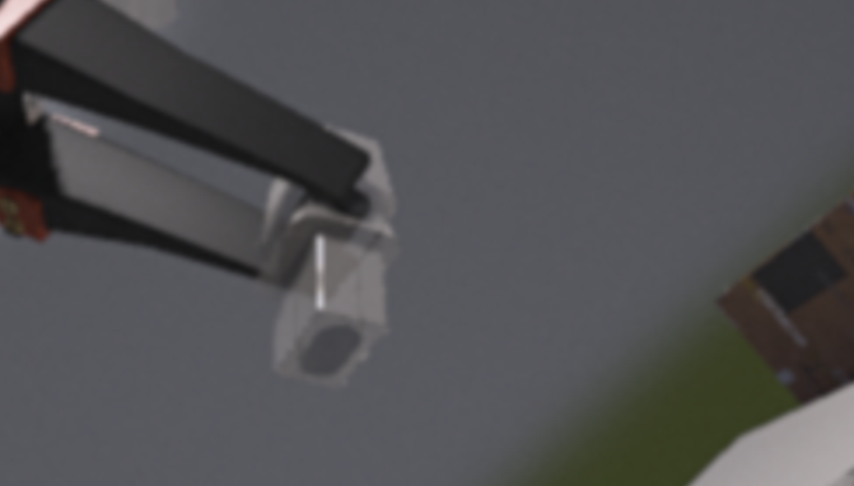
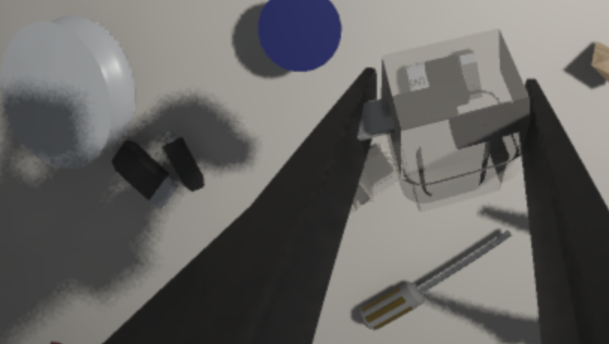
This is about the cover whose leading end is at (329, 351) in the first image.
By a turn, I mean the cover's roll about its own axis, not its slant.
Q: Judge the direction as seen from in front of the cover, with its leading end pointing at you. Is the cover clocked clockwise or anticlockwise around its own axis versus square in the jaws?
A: Clockwise
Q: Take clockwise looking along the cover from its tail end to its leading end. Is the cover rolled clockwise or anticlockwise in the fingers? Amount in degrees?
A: Anticlockwise, 20°
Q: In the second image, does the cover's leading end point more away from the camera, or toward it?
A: Away
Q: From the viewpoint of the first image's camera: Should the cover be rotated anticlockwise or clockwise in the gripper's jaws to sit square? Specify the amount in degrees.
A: Anticlockwise, 20°
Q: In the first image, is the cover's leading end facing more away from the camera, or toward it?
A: Toward
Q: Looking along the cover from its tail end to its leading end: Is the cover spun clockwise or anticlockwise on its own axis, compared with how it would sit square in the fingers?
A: Anticlockwise
